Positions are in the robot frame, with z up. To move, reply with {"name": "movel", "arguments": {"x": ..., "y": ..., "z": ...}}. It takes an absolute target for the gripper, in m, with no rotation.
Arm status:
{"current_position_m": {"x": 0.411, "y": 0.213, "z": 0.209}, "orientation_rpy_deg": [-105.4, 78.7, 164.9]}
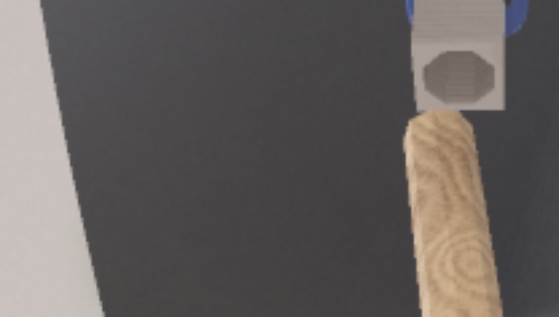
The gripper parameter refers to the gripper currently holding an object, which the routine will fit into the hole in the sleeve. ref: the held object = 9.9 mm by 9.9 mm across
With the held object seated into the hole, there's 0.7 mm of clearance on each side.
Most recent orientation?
[-105.4, 78.7, 164.9]
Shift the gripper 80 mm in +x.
{"name": "movel", "arguments": {"x": 0.491, "y": 0.213, "z": 0.209}}
